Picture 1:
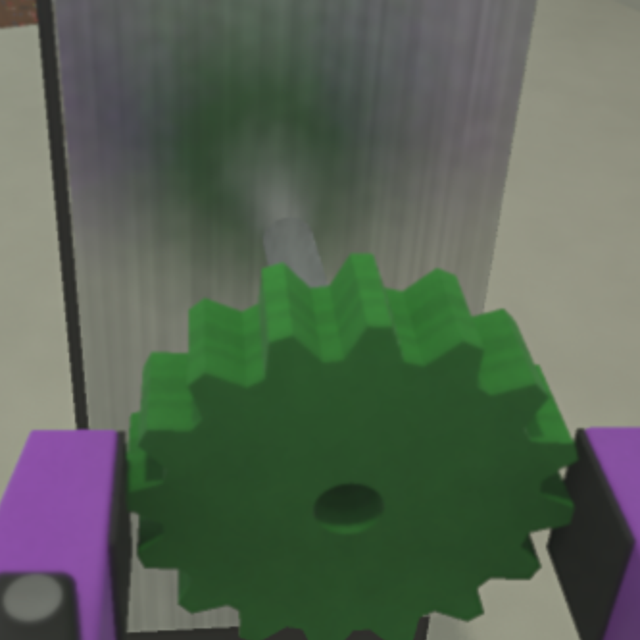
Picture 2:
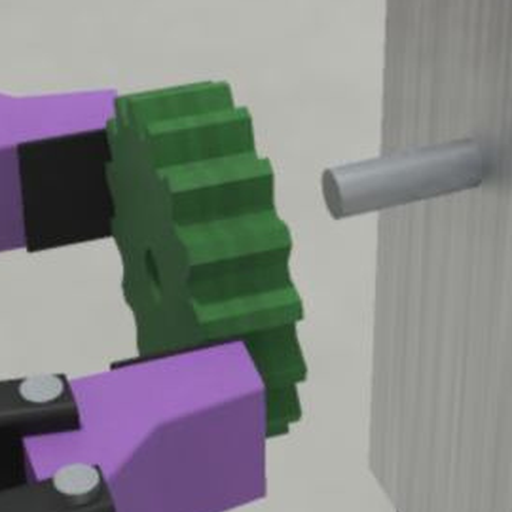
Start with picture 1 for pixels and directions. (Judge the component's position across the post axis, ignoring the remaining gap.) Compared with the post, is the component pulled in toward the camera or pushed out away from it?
Pushed out
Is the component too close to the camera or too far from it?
Too far
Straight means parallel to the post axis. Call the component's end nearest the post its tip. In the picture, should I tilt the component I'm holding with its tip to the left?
Yes
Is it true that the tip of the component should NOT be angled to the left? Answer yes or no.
no
